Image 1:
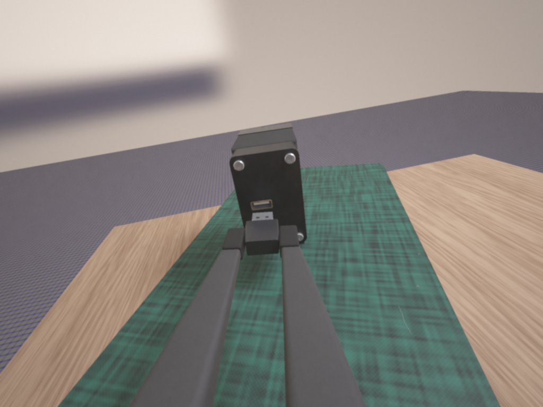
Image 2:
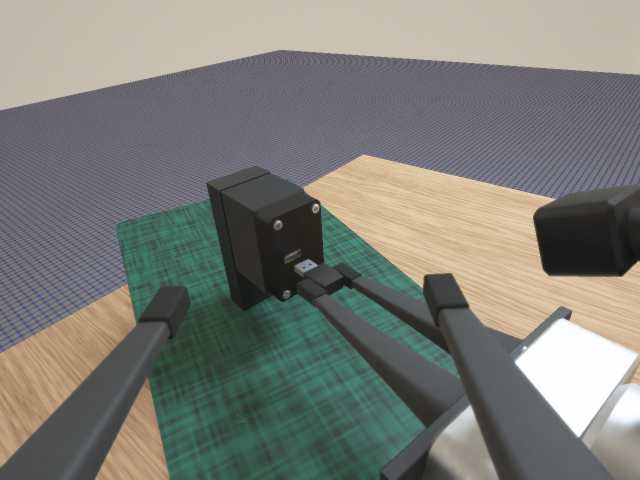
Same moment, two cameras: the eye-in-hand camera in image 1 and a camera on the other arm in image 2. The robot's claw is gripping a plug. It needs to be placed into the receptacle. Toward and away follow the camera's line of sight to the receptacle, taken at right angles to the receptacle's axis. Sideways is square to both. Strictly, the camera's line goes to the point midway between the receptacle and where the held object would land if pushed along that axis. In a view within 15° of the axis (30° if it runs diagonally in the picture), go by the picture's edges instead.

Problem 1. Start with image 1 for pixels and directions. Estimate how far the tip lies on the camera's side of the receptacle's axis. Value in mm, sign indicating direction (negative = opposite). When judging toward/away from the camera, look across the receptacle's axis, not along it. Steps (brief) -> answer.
Image 1: tip at (262, 215), receptacle at (261, 205)
Image 2: tip at (301, 265), receptacle at (292, 256)
Let g be the gap along the axis, d the offset away from image 1's camera, and s the offset to the right in image 1
s ≈ 1.1 mm
In image 1 it looks 6.2 mm out along the axis: 0.46 g + 0.89 d - 0.01 s = 6.2
In image 2 it looks 7.9 mm out along the axis: 0.73 g + 0.42 d + 0.54 s = 7.9
Solving: g = 8.5 mm, d = 2.6 mm
So: -2.6
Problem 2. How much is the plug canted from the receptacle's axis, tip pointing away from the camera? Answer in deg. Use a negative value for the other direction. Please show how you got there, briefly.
Tip at (262, 215)
30 mm back along its center line: (262, 247)
If it were straight, that would be at (260, 245)
The difference has a component of 1.4 px farther from the camera
At about 1.64 px/mm, that's 1.4 / 1.64 = 0.9 mm
Its rear end leans asin(0.9 / 30) = 2° that way, so its tip points closer to the camera
So: -2
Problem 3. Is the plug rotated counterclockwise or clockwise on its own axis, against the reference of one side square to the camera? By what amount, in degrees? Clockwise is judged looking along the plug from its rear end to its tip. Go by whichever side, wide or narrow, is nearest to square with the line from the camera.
Counterclockwise, 5°
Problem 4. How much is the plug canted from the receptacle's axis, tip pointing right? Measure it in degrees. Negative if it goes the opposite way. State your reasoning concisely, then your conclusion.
Tip at (262, 215)
30 mm back along its center line: (262, 247)
If it were straight, that would be at (260, 245)
The difference has a component of 1.7 px right
At about 2.02 px/mm, that's 1.7 / 2.02 = 0.8 mm
Its rear end leans asin(0.8 / 30) = 2° that way, so its tip points left
So: -2
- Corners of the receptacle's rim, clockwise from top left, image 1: (251, 202), (270, 200), (271, 207), (252, 209)
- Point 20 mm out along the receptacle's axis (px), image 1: (260, 221)
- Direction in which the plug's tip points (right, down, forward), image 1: [-0.03, -0.48, 0.88]
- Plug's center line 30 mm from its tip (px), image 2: (333, 287)
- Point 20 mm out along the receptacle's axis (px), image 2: (312, 269)
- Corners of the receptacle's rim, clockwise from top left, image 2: (284, 257), (299, 249), (300, 255), (285, 263)
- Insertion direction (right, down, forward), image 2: [-0.65, -0.38, 0.66]
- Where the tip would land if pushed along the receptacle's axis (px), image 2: (293, 259)
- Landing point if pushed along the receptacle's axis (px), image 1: (263, 208)
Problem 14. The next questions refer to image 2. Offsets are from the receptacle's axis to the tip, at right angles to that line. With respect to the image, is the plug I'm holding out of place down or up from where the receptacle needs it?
down
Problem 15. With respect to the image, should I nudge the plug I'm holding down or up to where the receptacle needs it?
up
